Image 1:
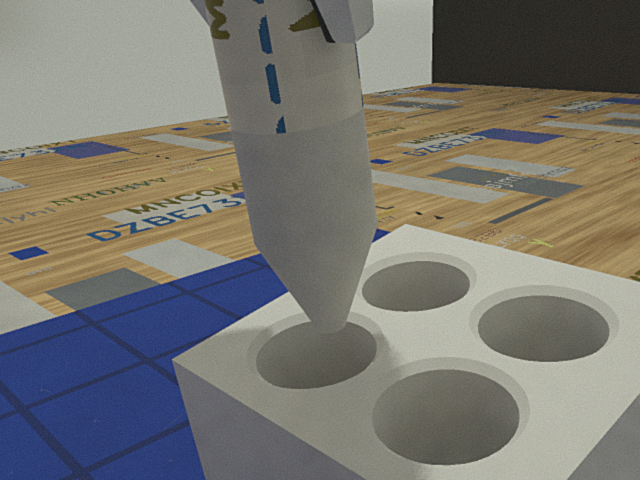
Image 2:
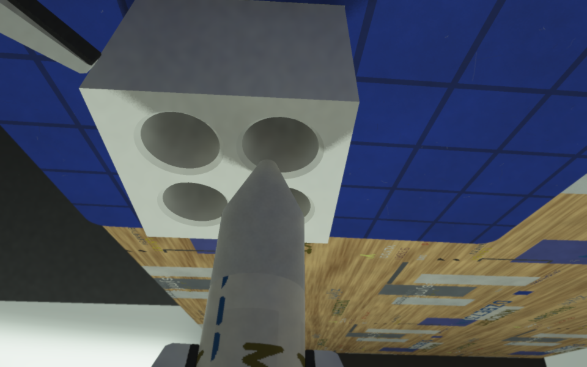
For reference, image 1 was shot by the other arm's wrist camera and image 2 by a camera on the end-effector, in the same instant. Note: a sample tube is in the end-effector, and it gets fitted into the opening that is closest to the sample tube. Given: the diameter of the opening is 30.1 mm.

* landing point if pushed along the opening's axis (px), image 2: [268, 154]
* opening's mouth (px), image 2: [280, 150]
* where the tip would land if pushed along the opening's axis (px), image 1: [334, 347]
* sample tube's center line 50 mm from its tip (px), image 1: [297, 122]
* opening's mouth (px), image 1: [314, 345]
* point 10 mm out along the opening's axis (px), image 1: [308, 310]
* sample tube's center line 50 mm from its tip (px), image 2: [257, 288]
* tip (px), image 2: [267, 165]
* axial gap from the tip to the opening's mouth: 6.2 mm

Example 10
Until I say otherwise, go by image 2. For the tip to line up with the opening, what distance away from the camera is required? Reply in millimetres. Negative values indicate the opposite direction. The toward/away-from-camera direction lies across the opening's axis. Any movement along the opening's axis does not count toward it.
-2.5

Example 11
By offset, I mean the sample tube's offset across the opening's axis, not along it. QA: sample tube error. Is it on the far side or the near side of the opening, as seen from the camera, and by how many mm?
Far side, 2.5 mm
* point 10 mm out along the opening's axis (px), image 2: [279, 169]
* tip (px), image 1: [330, 325]
